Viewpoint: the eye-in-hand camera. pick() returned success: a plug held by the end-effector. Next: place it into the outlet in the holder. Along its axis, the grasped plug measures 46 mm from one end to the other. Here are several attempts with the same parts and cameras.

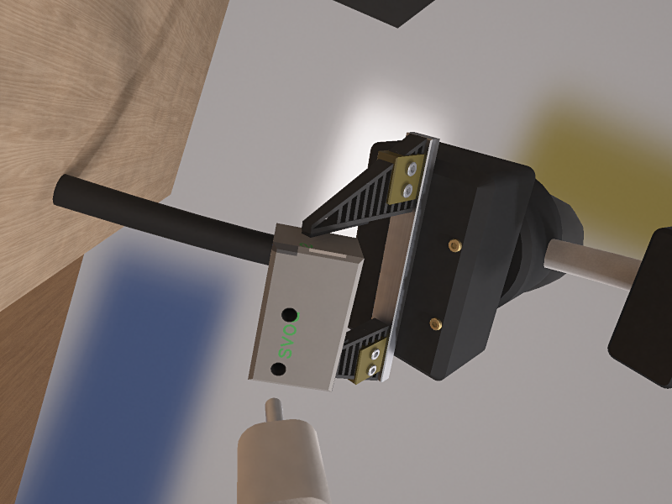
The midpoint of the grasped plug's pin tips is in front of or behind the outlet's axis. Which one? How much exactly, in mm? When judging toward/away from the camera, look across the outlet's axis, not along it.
13.4 mm behind

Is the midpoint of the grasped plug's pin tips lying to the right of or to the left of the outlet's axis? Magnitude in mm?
0.5 mm left

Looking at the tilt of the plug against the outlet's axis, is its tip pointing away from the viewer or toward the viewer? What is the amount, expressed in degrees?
1 deg away
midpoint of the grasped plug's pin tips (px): (274, 434)
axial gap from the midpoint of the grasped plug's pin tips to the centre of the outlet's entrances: 25.9 mm

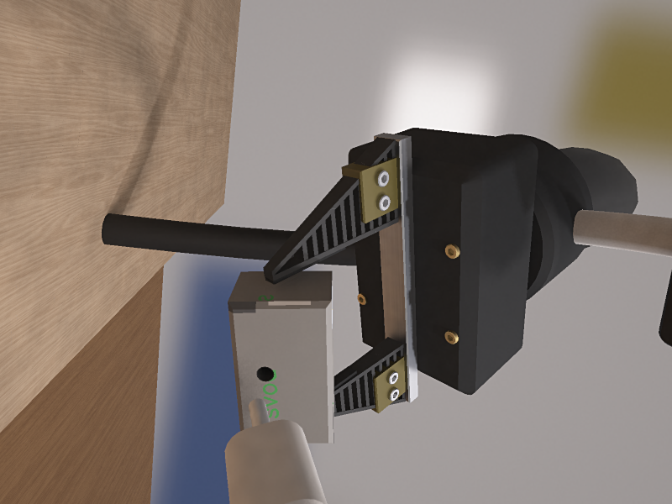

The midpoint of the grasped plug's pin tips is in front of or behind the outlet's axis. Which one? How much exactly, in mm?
2.7 mm behind

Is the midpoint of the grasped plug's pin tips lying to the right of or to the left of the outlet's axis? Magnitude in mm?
0.6 mm right

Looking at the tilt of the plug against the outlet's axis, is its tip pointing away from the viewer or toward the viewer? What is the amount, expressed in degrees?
5 deg away
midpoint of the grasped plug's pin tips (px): (263, 433)
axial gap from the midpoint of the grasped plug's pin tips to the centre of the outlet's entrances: 9.3 mm

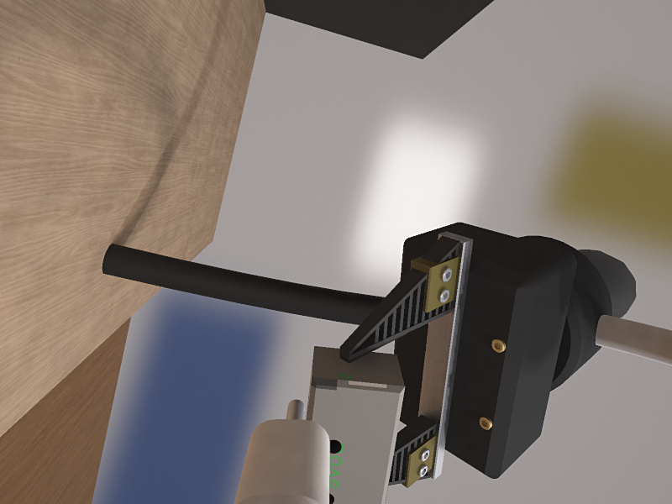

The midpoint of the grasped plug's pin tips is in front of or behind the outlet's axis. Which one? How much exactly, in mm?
20.8 mm in front

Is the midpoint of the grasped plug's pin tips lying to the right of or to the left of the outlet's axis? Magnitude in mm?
10.0 mm left

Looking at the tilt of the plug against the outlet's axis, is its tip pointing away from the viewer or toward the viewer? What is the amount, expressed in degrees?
0 deg
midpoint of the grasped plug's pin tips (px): (296, 436)
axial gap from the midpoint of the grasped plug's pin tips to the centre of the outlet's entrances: 11.8 mm

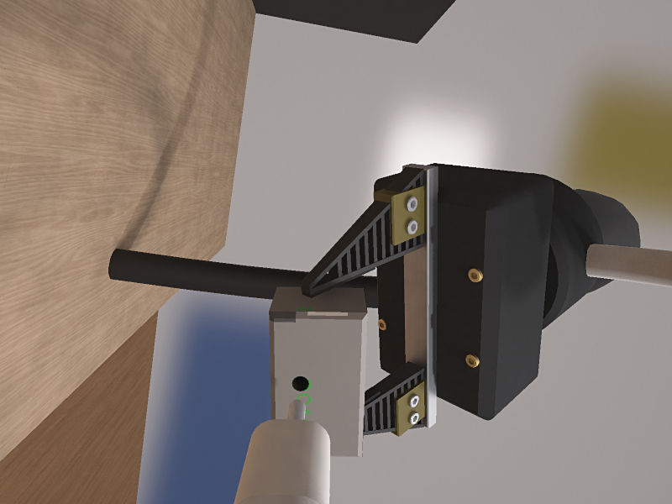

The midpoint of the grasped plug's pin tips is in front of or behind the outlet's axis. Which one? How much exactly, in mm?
0.0 mm

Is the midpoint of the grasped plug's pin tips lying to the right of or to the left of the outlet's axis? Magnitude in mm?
0.0 mm

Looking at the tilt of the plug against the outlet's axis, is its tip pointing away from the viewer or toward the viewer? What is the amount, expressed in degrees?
0 deg
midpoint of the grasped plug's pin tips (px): (297, 436)
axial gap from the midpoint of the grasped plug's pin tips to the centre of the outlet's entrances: 11.1 mm

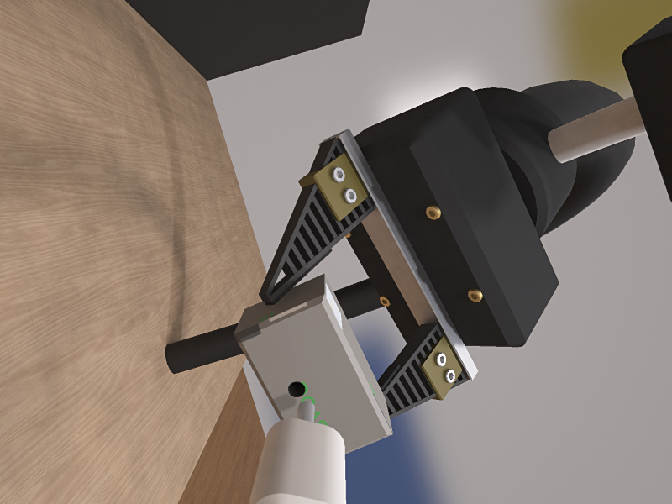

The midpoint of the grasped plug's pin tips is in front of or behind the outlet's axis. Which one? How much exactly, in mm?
2.0 mm behind

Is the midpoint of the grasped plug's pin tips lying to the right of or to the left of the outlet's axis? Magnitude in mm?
3.3 mm left

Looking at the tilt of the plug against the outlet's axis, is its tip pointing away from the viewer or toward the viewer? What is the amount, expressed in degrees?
2 deg toward
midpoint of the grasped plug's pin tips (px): (298, 436)
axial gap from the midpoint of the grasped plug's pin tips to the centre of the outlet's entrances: 6.6 mm

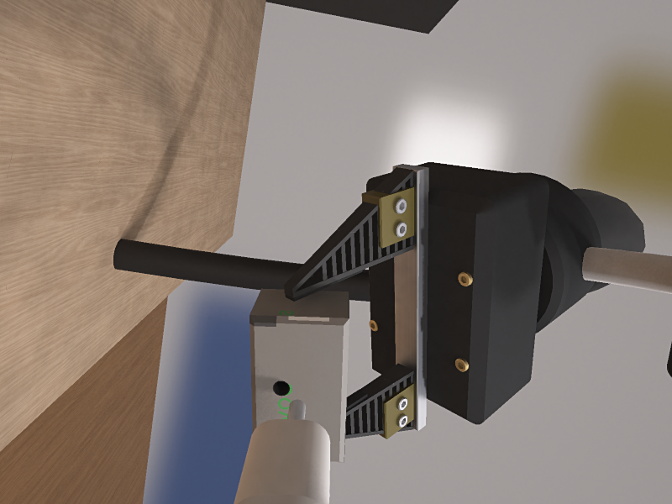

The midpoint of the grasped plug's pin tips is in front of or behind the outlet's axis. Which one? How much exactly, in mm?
1.6 mm in front

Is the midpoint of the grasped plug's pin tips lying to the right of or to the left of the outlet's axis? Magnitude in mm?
5.4 mm right

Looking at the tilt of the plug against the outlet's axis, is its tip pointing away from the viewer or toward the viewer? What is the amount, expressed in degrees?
1 deg away
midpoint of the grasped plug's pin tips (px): (297, 436)
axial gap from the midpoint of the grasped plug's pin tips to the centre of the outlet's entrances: 9.4 mm

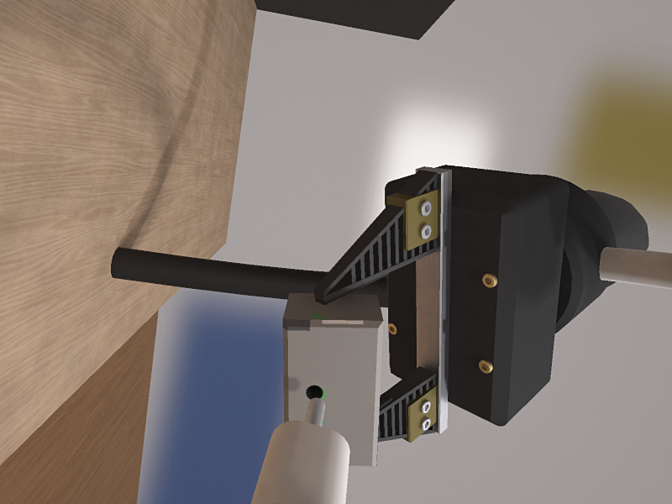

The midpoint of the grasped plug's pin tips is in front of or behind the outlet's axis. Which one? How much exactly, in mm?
2.5 mm in front

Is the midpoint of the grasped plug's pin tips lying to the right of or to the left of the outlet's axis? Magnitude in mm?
1.5 mm left

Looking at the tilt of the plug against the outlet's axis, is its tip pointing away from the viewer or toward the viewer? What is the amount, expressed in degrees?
3 deg toward
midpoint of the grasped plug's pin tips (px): (307, 432)
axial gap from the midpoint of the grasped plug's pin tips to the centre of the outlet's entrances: 8.2 mm

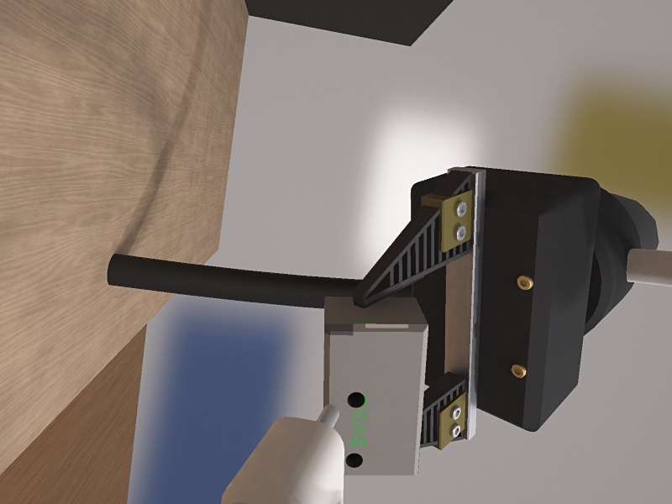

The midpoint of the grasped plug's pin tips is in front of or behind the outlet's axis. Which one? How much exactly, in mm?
0.8 mm behind

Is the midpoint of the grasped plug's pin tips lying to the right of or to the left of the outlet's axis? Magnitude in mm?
6.6 mm left

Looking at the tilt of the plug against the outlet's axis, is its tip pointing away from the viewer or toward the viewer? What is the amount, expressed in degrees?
3 deg away
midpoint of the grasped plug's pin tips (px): (331, 442)
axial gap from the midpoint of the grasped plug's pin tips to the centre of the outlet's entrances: 3.6 mm
